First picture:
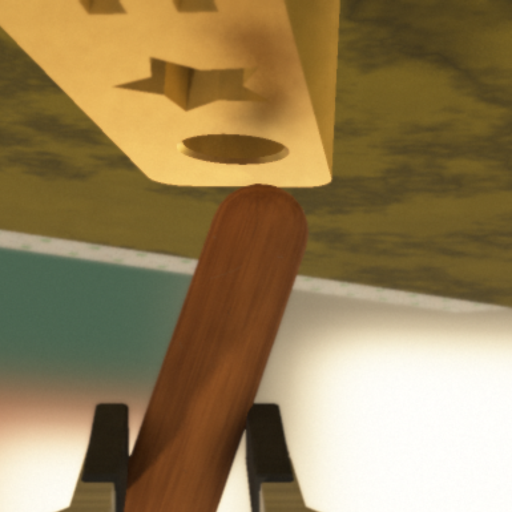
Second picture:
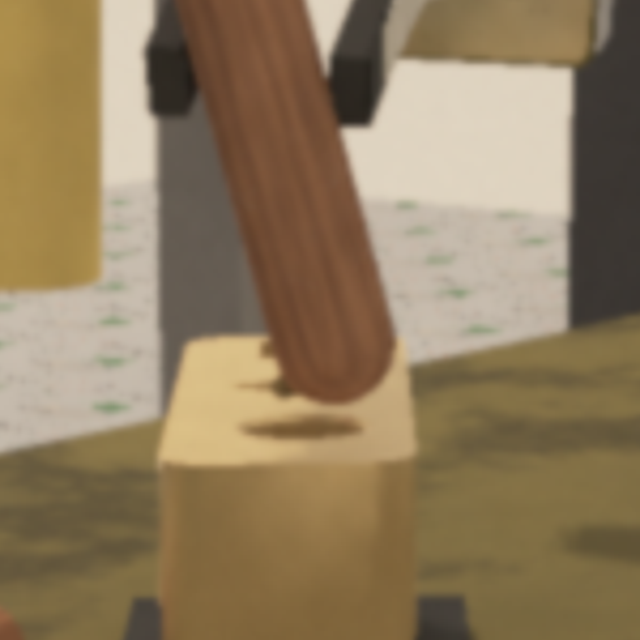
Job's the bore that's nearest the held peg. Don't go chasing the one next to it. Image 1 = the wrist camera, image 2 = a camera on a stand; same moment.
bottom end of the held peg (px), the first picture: [274, 188]
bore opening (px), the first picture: [232, 150]
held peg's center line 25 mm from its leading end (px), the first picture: [235, 303]
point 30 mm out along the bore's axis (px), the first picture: [224, 300]
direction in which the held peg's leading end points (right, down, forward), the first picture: [0.33, -0.94, 0.11]
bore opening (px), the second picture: [304, 426]
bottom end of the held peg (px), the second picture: [350, 401]
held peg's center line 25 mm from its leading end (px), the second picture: [309, 252]
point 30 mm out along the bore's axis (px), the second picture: [303, 244]
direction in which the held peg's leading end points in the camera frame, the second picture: [0.29, 0.94, 0.19]
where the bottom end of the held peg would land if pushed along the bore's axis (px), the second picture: [350, 435]
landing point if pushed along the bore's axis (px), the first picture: [276, 161]
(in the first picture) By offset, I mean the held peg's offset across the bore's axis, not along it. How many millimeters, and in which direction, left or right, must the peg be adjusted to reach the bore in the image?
8.8 mm, left
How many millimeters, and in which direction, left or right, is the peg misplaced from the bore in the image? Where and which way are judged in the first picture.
8.8 mm, right
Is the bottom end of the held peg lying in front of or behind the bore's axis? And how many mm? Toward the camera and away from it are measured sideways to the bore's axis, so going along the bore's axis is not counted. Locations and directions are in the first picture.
7.5 mm behind
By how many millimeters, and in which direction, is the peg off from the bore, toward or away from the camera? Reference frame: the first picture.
7.5 mm away from the camera
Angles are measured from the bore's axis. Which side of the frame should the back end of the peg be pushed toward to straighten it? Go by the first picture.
Right
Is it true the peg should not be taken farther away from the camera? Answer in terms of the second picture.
No
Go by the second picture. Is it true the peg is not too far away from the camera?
Yes
